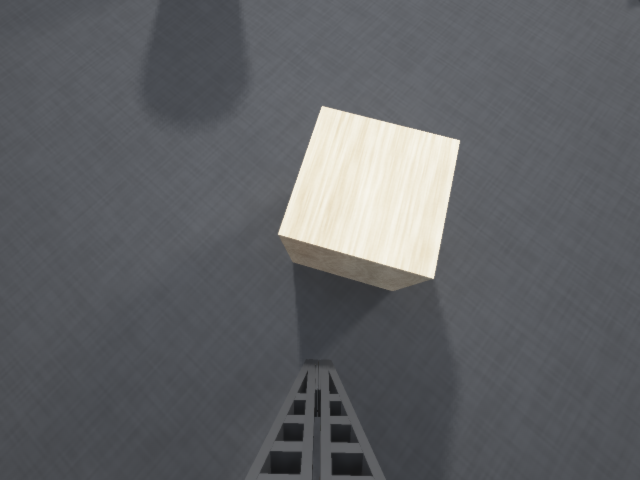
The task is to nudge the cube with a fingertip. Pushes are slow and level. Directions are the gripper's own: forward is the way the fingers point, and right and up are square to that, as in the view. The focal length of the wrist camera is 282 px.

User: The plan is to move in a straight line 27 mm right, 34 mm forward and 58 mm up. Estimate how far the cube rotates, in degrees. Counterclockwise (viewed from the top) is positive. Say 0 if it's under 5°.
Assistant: 17

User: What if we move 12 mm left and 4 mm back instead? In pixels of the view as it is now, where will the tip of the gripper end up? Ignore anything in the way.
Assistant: [292, 377]

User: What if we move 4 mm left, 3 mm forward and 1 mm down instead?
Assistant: [310, 370]
